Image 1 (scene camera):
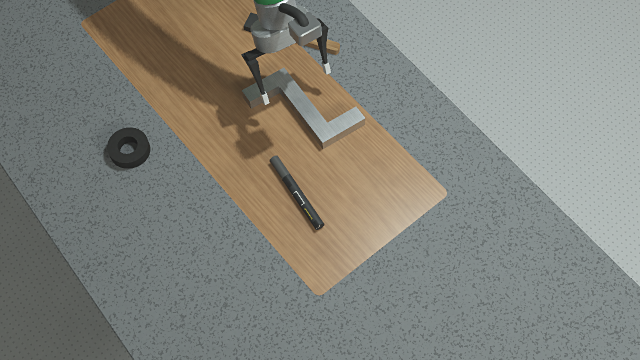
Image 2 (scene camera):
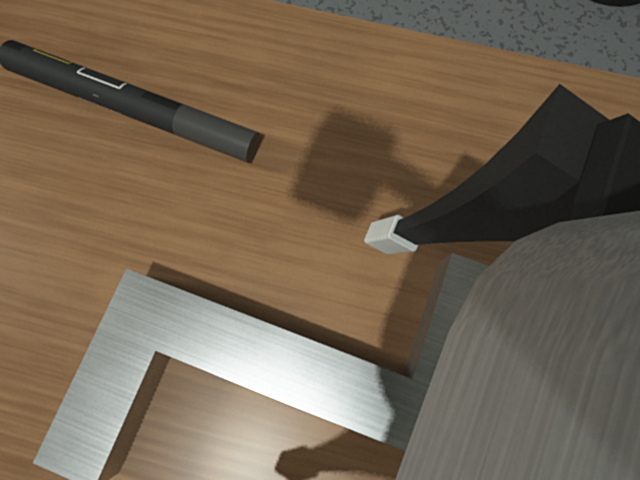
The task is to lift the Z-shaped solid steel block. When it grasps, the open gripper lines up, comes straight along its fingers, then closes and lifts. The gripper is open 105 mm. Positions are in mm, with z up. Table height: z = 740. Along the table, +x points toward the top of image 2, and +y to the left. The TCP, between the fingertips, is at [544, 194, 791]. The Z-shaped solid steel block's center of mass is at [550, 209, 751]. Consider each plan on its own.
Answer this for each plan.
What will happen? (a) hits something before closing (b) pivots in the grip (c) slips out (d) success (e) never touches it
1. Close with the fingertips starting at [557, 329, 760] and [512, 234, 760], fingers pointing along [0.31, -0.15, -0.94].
c
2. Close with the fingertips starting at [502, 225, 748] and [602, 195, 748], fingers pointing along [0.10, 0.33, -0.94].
d
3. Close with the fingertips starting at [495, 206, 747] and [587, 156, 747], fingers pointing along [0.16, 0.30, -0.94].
b
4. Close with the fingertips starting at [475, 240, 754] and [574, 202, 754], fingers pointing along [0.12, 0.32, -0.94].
d
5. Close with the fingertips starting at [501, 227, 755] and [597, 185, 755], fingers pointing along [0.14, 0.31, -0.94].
d
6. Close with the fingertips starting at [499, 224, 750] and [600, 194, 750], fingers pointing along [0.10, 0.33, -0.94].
d
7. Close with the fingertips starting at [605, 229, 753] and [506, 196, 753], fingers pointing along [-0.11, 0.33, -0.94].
c
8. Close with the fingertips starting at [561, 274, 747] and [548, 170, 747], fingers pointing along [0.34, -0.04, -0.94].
a
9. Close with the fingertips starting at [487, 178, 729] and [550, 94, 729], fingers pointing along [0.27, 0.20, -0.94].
a
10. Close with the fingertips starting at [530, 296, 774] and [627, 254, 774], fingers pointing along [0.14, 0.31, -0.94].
e
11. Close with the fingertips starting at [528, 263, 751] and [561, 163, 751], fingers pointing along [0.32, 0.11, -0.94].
a
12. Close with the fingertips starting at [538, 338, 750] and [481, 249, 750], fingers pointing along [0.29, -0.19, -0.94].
b
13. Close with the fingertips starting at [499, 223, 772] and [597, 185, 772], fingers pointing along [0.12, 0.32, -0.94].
e
